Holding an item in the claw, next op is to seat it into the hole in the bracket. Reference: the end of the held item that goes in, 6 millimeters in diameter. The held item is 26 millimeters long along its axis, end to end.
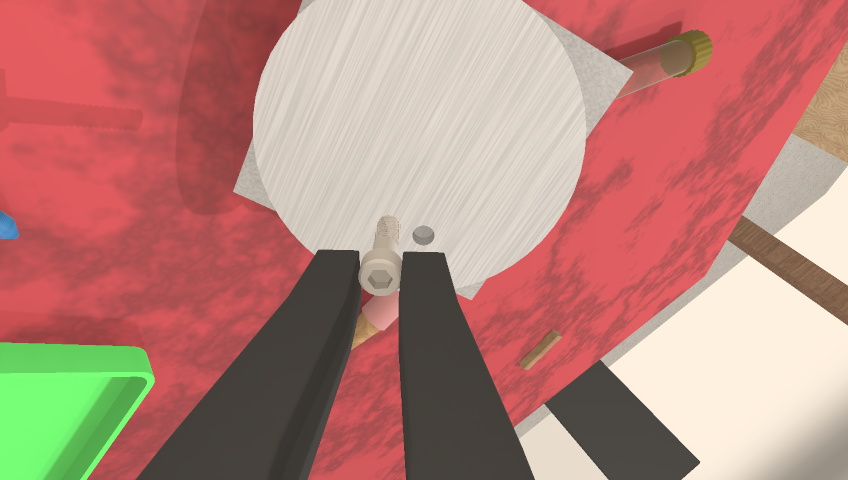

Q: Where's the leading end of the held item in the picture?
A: (389, 225)
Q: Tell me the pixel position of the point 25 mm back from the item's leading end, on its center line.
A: (380, 277)
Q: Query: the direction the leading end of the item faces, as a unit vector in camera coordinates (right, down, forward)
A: [0.01, -0.49, 0.87]
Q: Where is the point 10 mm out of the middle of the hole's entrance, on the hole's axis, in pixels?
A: (423, 252)
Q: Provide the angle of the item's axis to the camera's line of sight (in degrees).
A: 27 degrees
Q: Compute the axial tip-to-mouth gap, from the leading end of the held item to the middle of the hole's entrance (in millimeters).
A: 16.2 mm
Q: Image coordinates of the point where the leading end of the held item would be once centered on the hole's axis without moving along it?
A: (422, 263)
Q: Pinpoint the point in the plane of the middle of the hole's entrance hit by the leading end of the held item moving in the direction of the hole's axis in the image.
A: (393, 199)
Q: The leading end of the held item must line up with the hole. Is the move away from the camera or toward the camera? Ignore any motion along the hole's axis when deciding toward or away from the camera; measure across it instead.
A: away
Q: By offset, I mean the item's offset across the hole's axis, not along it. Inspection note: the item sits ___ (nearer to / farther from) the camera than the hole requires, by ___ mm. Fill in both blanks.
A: Nearer to, 10.5 mm
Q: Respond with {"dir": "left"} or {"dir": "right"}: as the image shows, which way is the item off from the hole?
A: {"dir": "left"}
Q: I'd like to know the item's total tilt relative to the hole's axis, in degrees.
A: 0 degrees
